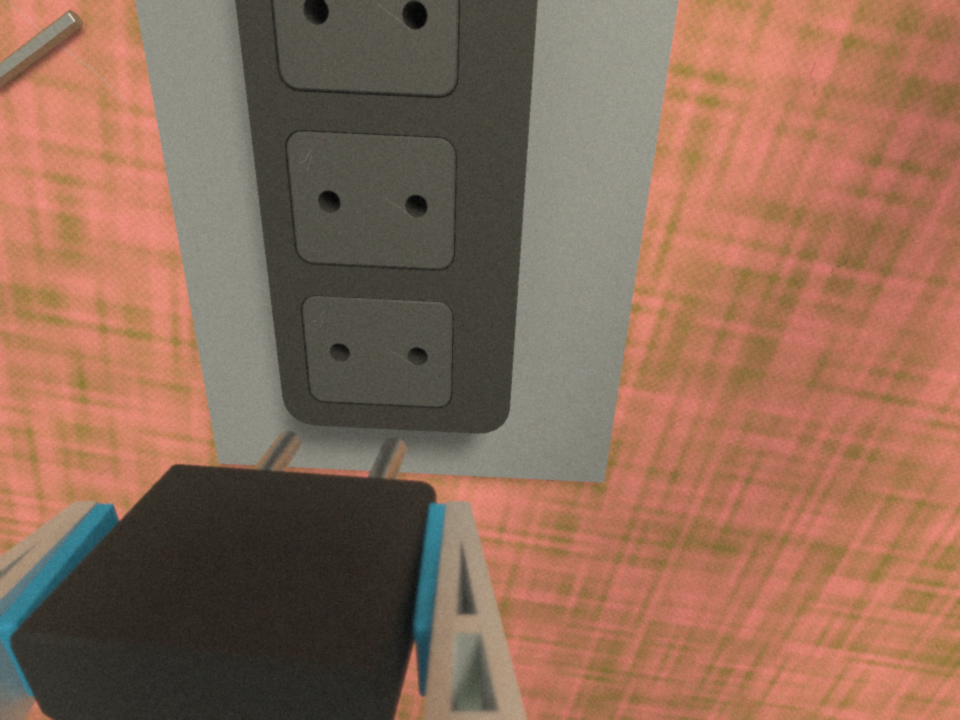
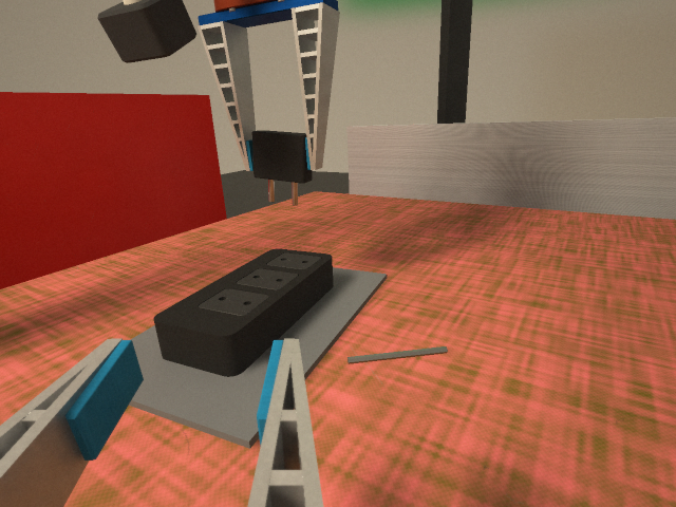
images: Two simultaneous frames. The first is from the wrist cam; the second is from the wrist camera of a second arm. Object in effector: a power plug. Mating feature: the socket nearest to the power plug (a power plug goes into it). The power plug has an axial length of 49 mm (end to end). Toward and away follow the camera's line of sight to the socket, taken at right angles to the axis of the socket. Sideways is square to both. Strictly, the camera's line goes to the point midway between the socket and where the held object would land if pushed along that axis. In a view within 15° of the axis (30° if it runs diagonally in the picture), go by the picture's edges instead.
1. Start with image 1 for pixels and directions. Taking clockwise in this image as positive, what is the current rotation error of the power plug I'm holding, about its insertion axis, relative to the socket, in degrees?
-2°

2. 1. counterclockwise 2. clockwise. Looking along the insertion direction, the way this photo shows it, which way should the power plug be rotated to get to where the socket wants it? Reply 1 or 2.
2

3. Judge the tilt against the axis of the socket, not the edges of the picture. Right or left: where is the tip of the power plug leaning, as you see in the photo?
right

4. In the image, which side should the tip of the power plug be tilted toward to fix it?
Left

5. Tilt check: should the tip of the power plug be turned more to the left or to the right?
left

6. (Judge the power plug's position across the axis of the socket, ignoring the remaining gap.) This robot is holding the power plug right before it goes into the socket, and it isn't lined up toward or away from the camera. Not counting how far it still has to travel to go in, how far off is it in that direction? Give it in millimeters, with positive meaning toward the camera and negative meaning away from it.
+5.4 mm

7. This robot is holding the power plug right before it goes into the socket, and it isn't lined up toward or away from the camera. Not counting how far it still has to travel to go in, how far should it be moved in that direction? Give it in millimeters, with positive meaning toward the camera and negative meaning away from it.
-5.4 mm

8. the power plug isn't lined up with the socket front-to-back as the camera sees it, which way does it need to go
back, away from the camera
